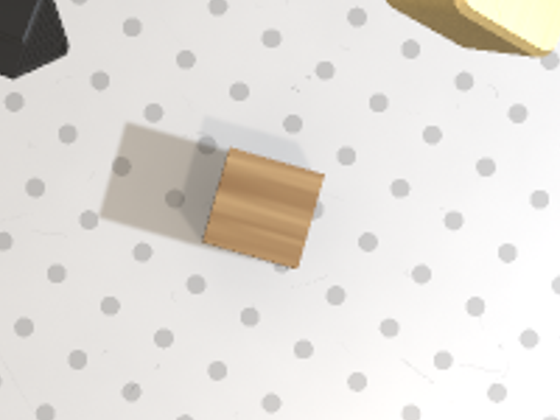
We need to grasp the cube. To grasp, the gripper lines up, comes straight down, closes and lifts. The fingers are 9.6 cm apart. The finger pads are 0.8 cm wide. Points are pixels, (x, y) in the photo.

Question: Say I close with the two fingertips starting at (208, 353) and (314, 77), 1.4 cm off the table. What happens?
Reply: It's held firmly, and lifts cleanly.
